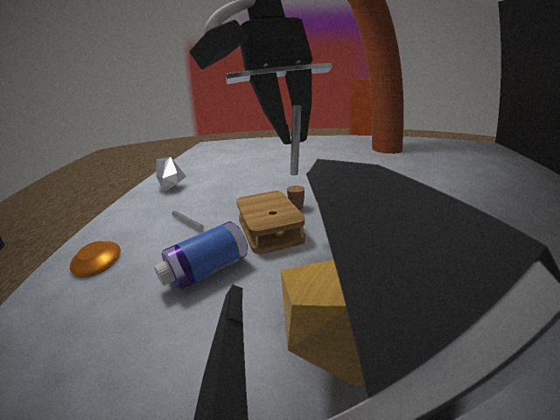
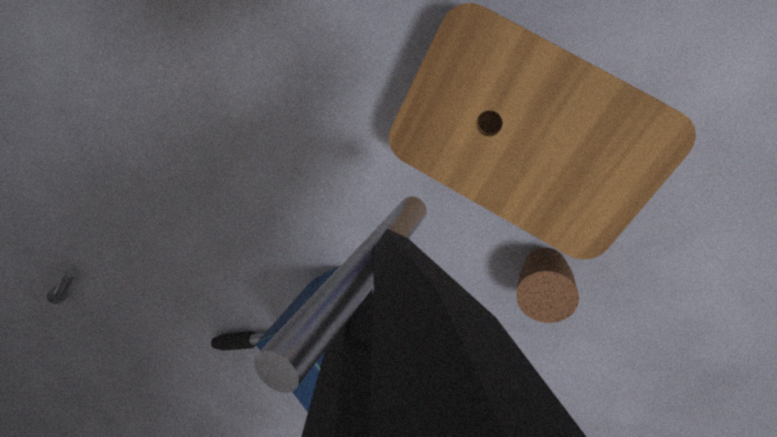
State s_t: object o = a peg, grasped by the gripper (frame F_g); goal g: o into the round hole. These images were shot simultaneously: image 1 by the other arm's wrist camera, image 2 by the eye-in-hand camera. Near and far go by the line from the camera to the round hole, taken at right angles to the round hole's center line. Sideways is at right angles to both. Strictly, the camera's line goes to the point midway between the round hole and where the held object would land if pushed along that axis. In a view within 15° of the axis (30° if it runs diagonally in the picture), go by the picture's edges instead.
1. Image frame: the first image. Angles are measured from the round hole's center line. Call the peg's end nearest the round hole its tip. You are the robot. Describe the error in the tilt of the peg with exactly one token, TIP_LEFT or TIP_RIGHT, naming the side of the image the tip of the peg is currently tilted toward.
TIP_LEFT

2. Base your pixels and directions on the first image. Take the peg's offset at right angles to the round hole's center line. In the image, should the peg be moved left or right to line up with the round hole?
Left

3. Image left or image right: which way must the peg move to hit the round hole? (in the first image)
Image left

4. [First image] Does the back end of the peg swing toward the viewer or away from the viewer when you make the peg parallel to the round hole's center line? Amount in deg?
2.1° away

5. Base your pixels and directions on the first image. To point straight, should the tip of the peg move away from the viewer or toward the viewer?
toward
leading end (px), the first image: (293, 174)
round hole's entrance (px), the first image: (272, 212)
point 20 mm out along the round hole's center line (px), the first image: (271, 196)
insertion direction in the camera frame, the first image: [0.06, 0.90, 0.44]
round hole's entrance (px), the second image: (489, 123)
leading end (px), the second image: (413, 209)
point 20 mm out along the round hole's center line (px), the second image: (483, 134)
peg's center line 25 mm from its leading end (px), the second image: (382, 246)
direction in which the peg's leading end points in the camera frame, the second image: [0.36, -0.39, 0.85]
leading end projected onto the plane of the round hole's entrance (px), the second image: (439, 170)
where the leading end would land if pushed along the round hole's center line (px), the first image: (295, 211)
